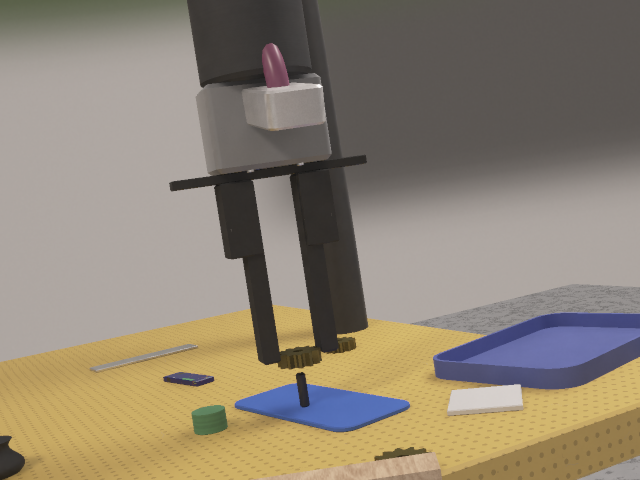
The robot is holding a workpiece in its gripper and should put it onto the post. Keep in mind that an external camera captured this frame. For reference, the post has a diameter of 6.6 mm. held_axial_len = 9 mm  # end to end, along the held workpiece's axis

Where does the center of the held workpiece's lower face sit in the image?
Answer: (300, 363)
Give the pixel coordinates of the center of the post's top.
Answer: (300, 373)
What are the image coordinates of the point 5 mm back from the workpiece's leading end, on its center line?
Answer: (299, 356)
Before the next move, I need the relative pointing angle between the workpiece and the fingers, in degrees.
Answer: 0 degrees
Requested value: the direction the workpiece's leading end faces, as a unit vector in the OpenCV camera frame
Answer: [0.15, 0.99, 0.06]
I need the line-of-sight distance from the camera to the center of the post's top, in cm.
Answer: 55.6 cm
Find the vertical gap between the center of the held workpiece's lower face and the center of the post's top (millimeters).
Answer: 6.3 mm
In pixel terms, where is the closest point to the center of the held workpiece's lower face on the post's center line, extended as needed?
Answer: (298, 364)
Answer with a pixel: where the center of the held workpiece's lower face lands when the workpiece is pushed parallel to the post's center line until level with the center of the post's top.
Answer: (301, 373)
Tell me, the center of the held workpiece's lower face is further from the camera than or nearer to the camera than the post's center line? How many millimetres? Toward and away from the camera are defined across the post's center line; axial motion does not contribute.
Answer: Unclear from this view: somewhere between 7.0 mm nearer and 7.0 mm further. A closer look or another angle would help.
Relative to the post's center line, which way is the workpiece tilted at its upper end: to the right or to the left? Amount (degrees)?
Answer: 0 degrees
